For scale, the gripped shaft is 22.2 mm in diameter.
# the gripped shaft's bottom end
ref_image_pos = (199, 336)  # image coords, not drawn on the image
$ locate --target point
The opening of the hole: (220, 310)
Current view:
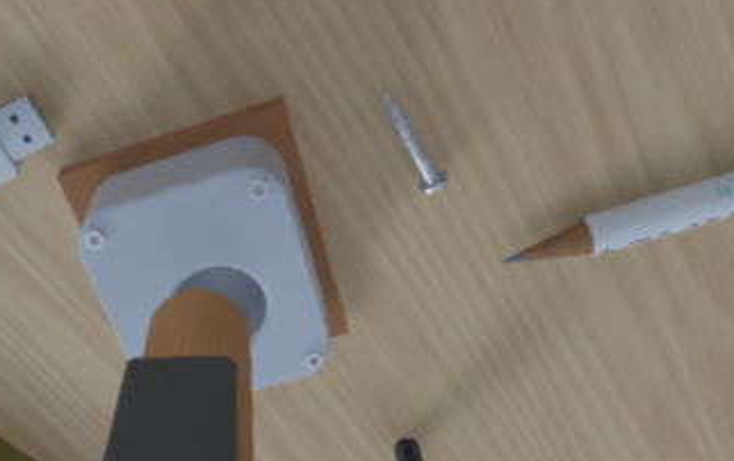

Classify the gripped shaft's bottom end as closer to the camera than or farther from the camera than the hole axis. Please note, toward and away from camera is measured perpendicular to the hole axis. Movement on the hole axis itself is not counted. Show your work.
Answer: Tip at (199, 336), hole at (220, 310)
Gap along the axis ≈ 19.3 mm
Pushed straight in, it lands at (202, 292)
Its miss has a component of 17.1 px closer to the camera
Scale that way ≈ 3.67 px/mm
Offset = 17.1 / 3.67 = 4.7 mm
Answer: closer

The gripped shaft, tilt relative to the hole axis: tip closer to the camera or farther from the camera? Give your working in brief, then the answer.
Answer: Tip at (199, 336)
10 mm back along its center line: (197, 358)
If it were straight, that would be at (197, 361)
The difference has a component of 3.3 px closer to the camera
At about 4.03 px/mm, that's 3.3 / 4.03 = 0.8 mm
Its rear end leans asin(0.8 / 10) = 5° that way, so its tip points farther from the camera
Answer: farther

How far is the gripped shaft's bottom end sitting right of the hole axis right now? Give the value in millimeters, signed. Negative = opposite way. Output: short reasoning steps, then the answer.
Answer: Tip at (199, 336), hole at (220, 310)
Gap along the axis ≈ 19.3 mm
Pushed straight in, it lands at (202, 292)
Its miss has a component of 18.7 px left
Scale that way ≈ 4.21 px/mm
Offset = 18.7 / 4.21 = 4.4 mm
Answer: -4.4
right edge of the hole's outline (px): (267, 312)
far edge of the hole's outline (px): (218, 349)
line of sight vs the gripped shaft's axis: 28°
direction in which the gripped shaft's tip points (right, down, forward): [0.01, -0.51, 0.86]
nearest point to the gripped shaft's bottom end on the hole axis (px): (218, 355)
